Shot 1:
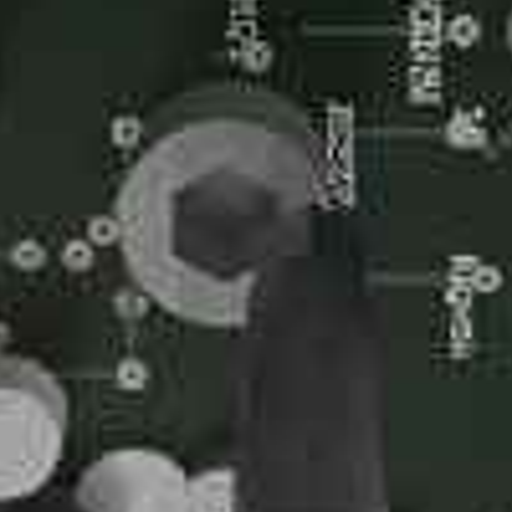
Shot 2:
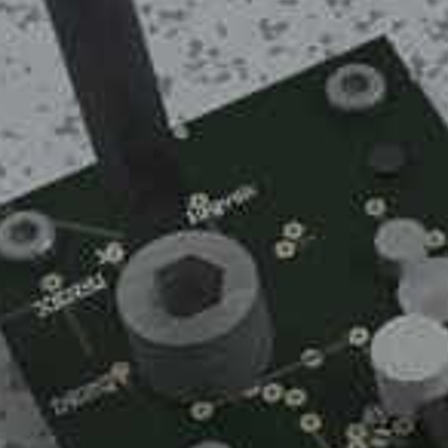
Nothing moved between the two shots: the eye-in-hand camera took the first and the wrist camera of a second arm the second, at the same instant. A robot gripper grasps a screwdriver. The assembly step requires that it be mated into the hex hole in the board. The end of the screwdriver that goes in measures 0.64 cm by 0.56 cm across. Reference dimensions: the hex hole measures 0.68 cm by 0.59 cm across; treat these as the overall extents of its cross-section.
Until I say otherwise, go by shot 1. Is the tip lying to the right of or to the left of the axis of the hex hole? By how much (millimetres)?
Right, 4.6 mm

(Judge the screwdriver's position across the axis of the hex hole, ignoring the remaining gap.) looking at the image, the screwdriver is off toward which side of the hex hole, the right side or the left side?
the right side
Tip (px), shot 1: (309, 256)
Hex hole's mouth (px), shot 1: (225, 224)
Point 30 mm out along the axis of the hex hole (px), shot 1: (207, 412)
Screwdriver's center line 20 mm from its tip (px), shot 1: (309, 382)
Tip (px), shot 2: (152, 205)
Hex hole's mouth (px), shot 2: (187, 286)
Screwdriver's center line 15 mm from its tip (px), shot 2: (116, 87)
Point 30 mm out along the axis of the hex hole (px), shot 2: (115, 49)
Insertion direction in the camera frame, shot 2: [0.04, 0.59, 0.81]
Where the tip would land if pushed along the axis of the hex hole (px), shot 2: (165, 248)
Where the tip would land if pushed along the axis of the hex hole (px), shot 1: (310, 225)
